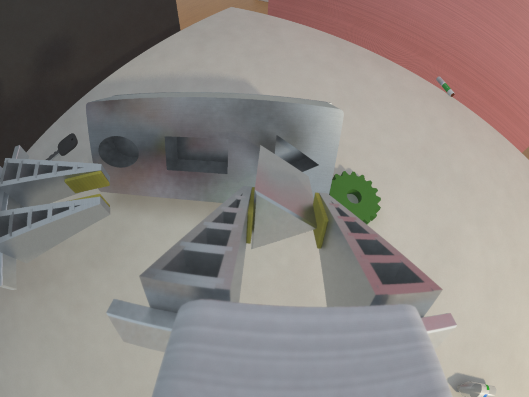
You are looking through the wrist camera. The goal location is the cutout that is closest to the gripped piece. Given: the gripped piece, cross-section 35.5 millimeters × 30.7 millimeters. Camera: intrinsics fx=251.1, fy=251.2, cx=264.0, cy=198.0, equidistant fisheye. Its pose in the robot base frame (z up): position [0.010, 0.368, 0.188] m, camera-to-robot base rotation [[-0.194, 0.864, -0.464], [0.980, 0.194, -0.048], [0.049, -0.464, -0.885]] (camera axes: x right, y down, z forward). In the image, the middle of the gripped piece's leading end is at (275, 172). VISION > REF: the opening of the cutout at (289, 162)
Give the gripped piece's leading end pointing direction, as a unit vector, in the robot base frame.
[-0.88, -0.11, -0.46]
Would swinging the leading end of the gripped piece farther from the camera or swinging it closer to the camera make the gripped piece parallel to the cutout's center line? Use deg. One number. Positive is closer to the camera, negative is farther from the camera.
-7
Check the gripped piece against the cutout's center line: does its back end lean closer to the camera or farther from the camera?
farther
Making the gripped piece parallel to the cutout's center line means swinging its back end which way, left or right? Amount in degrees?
right, 1 deg
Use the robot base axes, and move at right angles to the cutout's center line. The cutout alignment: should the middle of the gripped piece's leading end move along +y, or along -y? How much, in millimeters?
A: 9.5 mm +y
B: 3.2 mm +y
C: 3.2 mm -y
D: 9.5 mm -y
A
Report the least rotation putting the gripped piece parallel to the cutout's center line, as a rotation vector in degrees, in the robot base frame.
[1, -7, 0]
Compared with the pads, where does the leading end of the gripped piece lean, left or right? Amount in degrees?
0 deg
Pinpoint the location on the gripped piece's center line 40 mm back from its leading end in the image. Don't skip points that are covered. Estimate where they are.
(275, 213)
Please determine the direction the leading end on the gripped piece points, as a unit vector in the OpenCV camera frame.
[0.04, -0.57, 0.82]
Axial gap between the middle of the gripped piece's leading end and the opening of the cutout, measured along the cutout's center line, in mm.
19.0 mm
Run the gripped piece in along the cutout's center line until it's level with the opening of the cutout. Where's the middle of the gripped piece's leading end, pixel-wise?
(275, 162)
